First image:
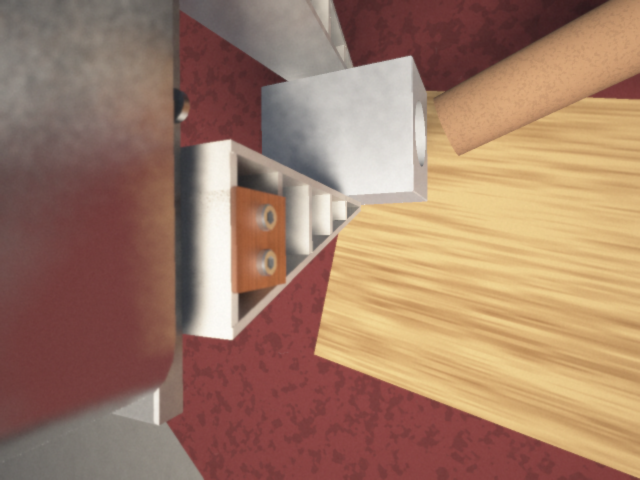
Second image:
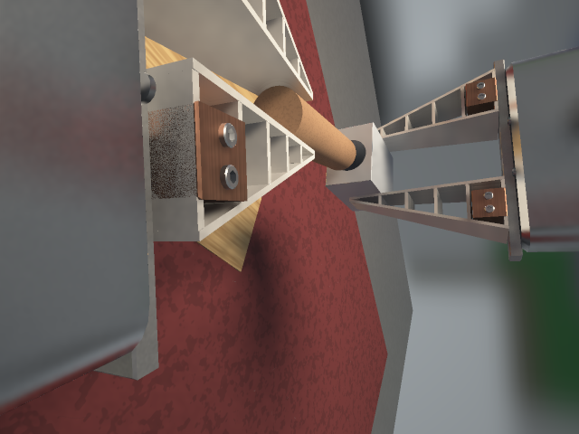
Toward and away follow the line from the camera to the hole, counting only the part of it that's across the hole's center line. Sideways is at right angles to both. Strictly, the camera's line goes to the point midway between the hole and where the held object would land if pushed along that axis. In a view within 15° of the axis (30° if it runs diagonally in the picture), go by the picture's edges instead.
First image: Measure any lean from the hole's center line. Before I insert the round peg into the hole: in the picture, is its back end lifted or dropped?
Lifted
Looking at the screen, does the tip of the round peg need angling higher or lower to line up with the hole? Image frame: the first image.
Higher
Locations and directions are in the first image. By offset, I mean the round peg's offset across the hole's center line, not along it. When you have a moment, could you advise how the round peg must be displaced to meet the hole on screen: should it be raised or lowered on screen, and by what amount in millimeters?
Lowered, 1.2 mm
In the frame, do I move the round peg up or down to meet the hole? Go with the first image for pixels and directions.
down
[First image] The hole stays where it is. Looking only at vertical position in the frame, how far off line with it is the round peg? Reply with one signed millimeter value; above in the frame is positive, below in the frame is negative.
+1.2 mm
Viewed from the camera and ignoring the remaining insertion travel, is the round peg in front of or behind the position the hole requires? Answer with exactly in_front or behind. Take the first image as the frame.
behind
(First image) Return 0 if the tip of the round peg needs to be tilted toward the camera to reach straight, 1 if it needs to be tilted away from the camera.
0
